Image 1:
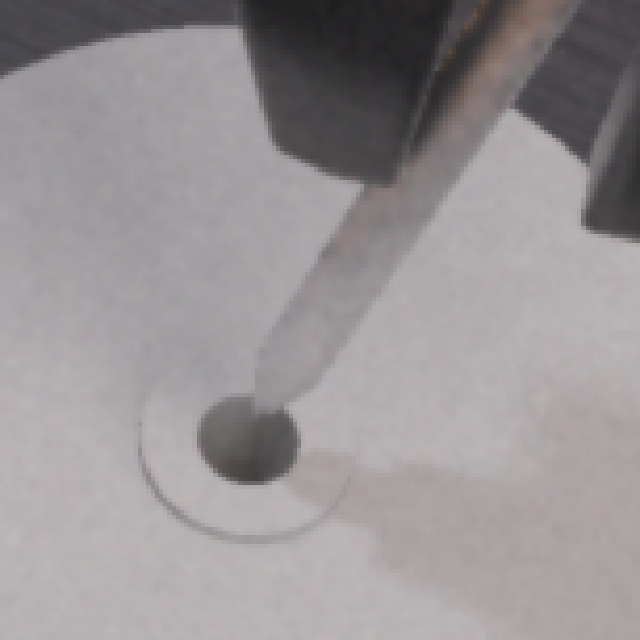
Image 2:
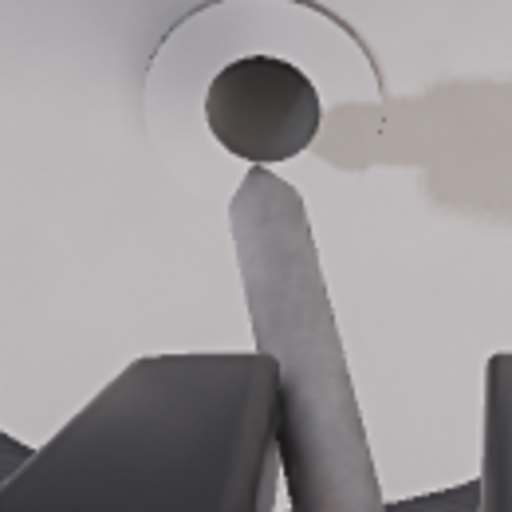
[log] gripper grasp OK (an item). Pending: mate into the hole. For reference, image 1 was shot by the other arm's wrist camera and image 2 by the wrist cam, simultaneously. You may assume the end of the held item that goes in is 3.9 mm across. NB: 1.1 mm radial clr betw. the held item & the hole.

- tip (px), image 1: (256, 415)
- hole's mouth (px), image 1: (248, 440)
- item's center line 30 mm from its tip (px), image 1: (453, 118)
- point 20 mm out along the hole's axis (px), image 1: (299, 246)
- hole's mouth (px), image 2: (263, 110)
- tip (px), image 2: (255, 168)
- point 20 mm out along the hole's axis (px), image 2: (224, 272)
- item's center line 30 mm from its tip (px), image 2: (318, 428)
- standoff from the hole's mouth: 4.8 mm
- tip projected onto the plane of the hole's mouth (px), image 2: (264, 131)
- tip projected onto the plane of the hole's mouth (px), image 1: (245, 458)
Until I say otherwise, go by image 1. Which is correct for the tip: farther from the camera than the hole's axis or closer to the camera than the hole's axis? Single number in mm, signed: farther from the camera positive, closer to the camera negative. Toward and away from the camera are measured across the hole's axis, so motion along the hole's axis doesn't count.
-1.3
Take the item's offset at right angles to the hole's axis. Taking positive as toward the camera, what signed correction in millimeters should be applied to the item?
-1.3 mm
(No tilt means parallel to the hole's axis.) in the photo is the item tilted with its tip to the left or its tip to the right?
left
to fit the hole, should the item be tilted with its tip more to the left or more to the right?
right
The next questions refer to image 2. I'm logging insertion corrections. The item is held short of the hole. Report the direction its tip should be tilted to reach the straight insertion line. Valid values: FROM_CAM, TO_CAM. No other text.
TO_CAM
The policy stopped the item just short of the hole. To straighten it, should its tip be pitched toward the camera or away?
Its tip should be pitched toward the camera.
